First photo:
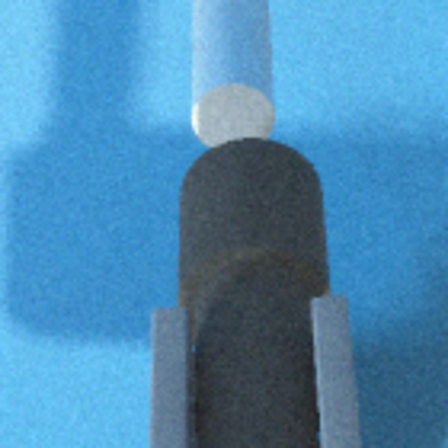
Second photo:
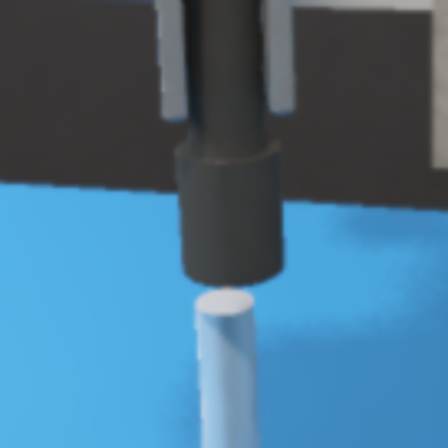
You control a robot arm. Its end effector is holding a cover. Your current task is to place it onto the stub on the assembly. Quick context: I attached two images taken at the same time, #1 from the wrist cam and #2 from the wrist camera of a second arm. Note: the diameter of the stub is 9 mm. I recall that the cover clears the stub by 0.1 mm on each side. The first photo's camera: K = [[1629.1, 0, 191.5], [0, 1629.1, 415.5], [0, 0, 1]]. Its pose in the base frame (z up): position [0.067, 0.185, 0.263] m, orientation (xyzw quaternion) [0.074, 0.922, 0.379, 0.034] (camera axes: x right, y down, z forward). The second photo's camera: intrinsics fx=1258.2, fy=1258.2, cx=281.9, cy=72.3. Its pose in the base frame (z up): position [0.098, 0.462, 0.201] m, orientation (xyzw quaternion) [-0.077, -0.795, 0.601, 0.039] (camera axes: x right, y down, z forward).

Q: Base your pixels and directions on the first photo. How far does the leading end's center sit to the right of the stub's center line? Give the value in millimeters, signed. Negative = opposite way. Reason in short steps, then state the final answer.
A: Leading end at [251, 196], stub at [233, 119]
Gap along the axis ≈ 7.7 mm
Pushed straight on, it lands at [249, 154]
Its miss has a component of 15.4 px to the right
Scale that way ≈ 9.15 px/mm
Offset = 15.4 / 9.15 = 1.7 mm
Final answer: 1.7
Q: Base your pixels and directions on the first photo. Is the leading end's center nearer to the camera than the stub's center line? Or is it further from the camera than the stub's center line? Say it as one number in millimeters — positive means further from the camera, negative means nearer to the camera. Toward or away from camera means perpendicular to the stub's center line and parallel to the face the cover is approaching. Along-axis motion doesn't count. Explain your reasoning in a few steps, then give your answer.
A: The first photo: leading end at [251, 196], stub at [233, 119]
The second photo: leading end at [233, 267], stub at [224, 301]
Let g be the gap along the axis, d the offset away from the first photo's camera, and s the offset to the right in the first photo
s ≈ 1.7 mm
In the first photo it looks 8.2 mm out along the axis: 0.56 g + 0.83 d - 0.01 s = 8.2
In the second photo it looks 4.9 mm out along the axis: 0.9 g - 0.44 d - 0.01 s = 4.9
Solving: g = 7.7 mm, d = 4.7 mm
Final answer: 4.7
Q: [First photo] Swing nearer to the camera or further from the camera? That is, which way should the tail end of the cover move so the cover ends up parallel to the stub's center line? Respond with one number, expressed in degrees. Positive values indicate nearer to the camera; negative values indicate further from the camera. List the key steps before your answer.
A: Leading end at [251, 196]
30 mm back along its center line: [256, 384]
If it were straight, that would be at [257, 390]
The difference has a component of 6.4 px nearer to the camera
At about 7.71 px/mm, that's 6.4 / 7.71 = 0.8 mm
Its tail end leans asin(0.8 / 30) = 2° that way, so its leading end points further from the camera
Final answer: -2
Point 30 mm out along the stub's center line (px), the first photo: [237, 299]
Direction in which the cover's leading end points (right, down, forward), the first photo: [0.01, -0.68, 0.73]
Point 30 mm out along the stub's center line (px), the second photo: [215, 115]
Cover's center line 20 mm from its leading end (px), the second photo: [227, 139]
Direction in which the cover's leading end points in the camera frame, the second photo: [0.04, 0.97, 0.25]
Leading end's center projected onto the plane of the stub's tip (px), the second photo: [236, 315]
